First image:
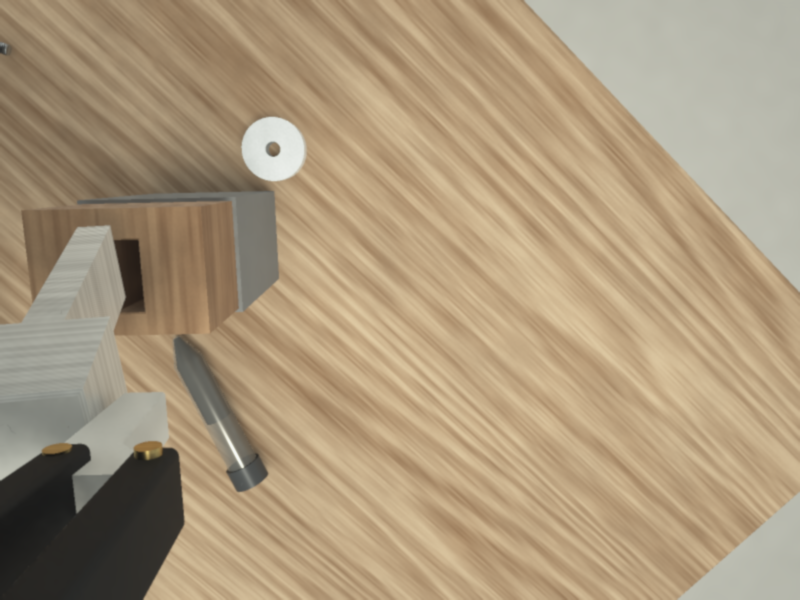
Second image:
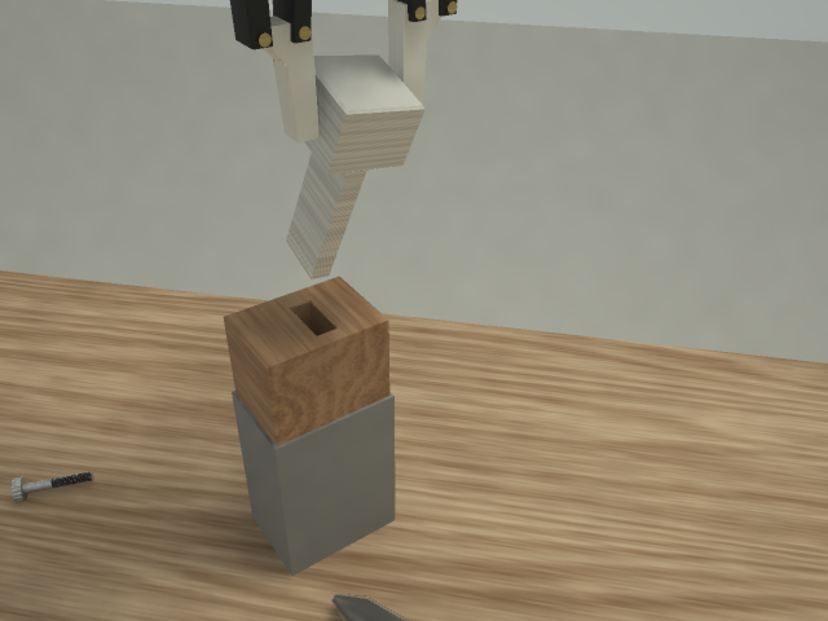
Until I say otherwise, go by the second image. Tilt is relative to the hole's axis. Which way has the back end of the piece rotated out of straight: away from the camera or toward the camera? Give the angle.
Toward the camera, 13°
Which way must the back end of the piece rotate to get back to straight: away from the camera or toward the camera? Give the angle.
Away from the camera, 13°
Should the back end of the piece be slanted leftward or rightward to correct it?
It should be slanted leftward.
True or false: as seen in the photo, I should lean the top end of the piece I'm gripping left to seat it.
True
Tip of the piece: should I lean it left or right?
Right.
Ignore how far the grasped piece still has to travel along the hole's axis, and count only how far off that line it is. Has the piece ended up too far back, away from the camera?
Yes
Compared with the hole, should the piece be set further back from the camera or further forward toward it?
Further forward
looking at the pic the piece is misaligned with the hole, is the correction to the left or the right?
to the right
